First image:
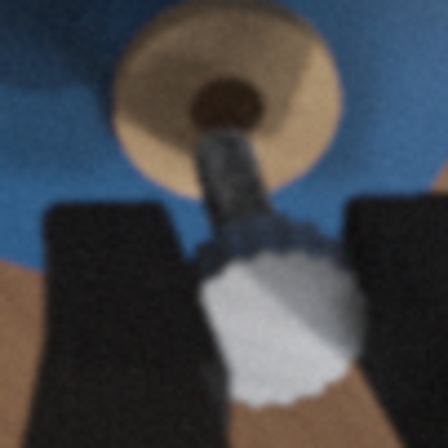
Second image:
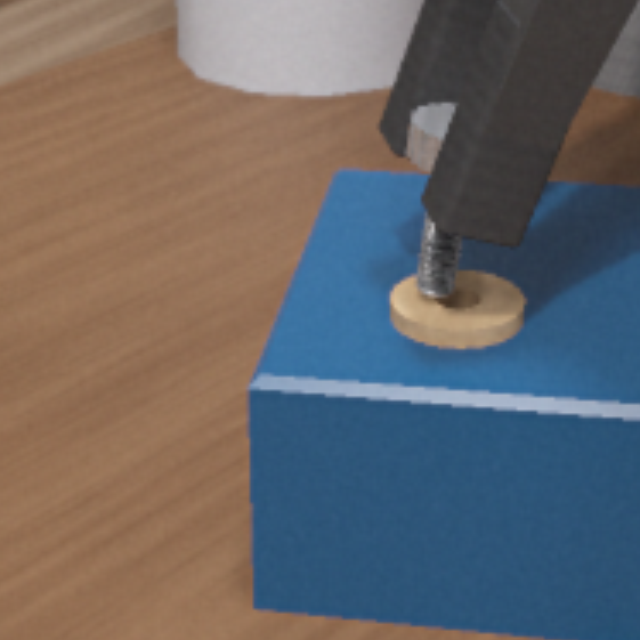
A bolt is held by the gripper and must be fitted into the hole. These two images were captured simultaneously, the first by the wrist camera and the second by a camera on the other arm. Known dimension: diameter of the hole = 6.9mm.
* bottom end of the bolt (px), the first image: (223, 156)
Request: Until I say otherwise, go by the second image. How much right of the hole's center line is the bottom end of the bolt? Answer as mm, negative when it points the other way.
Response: -4
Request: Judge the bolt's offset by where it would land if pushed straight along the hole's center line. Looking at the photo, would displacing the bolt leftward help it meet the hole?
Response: No
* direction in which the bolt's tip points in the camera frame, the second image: [-0.10, 0.85, 0.51]
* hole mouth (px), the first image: (227, 109)
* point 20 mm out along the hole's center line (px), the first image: (245, 247)
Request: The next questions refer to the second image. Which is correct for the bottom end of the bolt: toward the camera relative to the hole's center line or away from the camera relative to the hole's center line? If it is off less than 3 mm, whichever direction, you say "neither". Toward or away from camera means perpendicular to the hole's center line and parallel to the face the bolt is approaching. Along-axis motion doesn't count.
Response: neither
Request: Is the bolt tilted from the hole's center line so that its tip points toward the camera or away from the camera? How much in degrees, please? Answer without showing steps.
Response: away, 2.4 degrees
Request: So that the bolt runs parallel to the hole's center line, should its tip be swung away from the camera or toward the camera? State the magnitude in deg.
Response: toward, 2.4 degrees
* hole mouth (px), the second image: (457, 298)
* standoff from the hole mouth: 2 mm
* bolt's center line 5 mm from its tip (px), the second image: (439, 258)
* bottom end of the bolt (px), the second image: (434, 287)
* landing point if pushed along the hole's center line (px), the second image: (434, 300)
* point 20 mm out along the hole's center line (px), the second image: (462, 175)
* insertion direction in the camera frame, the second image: [0.01, 0.88, 0.47]
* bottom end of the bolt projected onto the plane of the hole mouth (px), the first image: (221, 142)
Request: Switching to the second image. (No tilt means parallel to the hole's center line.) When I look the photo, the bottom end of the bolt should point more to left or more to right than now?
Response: right
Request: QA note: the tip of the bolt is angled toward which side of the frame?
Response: Left
